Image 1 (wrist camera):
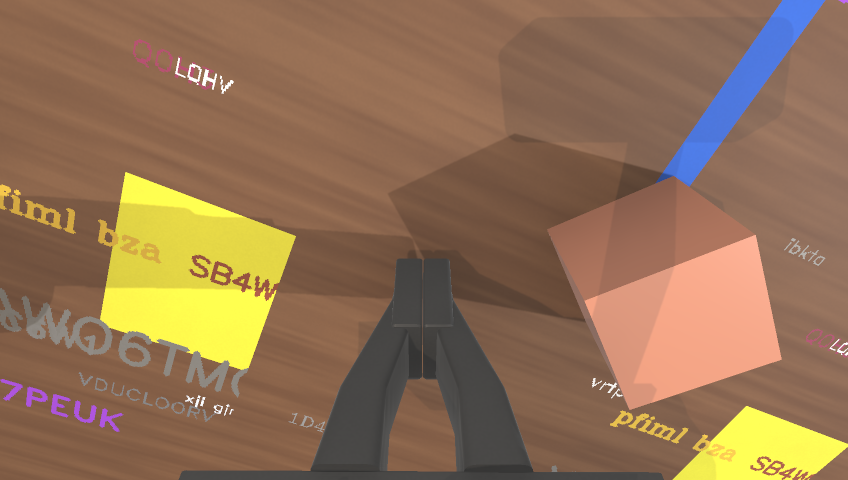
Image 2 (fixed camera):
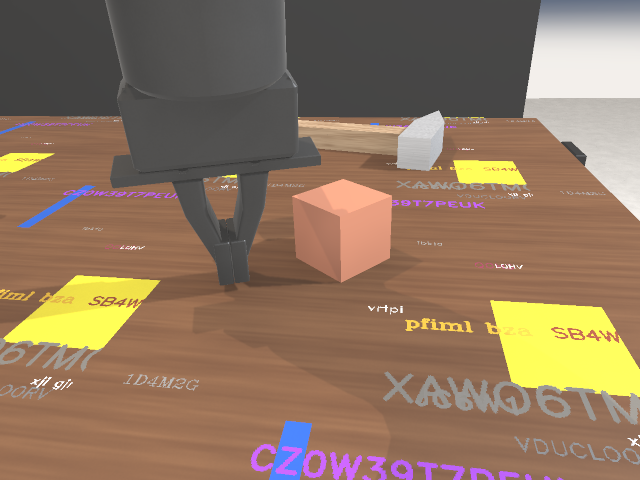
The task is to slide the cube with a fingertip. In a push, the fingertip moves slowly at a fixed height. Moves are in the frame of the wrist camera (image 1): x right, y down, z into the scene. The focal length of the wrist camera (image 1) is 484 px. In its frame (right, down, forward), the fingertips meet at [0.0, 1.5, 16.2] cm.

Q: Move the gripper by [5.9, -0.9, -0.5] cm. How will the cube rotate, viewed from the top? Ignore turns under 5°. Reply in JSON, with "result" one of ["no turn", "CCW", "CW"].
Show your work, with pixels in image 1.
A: The push goes from [422, 285] to [604, 258].
In image 1, it goes mostly right.
The center of mass is at [652, 288]. Projected to the push's height, it's at [635, 265].
The push's line passes above the center of mass.
Pushing right, above the center of mass, turns it clockwise.
Answer: {"result": "CW"}
